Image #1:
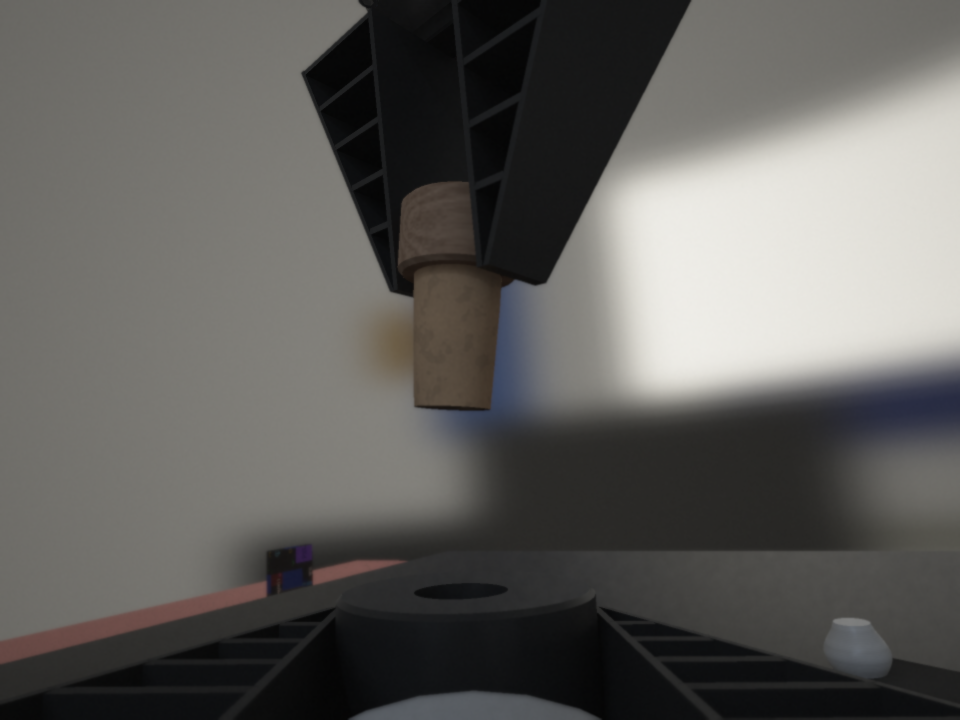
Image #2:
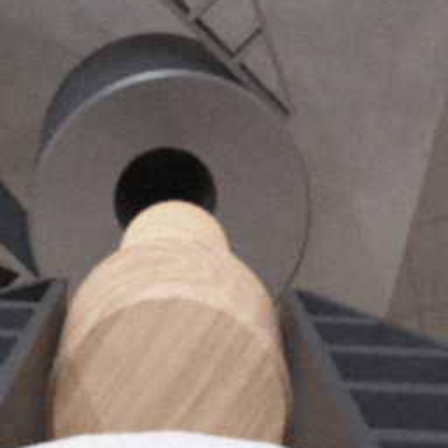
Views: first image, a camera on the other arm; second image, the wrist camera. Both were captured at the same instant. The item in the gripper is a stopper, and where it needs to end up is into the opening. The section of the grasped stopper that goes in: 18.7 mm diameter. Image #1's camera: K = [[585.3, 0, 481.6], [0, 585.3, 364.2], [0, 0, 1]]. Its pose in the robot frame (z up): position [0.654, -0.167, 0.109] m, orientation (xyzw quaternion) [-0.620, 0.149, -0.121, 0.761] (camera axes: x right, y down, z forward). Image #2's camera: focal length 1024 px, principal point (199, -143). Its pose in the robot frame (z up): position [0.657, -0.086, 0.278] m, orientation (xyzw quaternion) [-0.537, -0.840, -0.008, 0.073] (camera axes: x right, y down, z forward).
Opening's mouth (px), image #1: (461, 590)
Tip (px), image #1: (452, 408)
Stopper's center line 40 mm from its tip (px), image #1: (460, 226)
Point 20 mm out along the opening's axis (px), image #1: (458, 489)
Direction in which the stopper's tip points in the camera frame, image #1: [-0.04, 0.99, -0.14]
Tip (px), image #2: (174, 257)
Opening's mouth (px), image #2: (165, 198)
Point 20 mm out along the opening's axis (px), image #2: (174, 236)
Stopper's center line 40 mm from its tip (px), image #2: (170, 391)
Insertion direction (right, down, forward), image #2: [-0.11, 0.02, 0.99]
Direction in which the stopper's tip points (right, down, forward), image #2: [-0.01, 0.02, 1.00]
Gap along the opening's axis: 36.8 mm
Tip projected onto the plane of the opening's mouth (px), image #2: (157, 183)
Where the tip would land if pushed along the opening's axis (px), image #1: (455, 593)

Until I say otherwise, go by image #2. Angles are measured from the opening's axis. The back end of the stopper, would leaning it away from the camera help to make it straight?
Yes

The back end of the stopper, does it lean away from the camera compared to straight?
No

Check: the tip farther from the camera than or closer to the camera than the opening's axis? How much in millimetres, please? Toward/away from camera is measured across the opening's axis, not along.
Closer, 3.1 mm

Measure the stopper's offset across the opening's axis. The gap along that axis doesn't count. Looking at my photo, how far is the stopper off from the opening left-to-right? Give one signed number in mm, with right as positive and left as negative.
-0.8 mm

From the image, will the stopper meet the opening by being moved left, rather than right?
No

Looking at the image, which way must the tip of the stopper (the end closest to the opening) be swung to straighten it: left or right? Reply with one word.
left

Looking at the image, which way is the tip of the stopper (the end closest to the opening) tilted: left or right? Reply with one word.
right
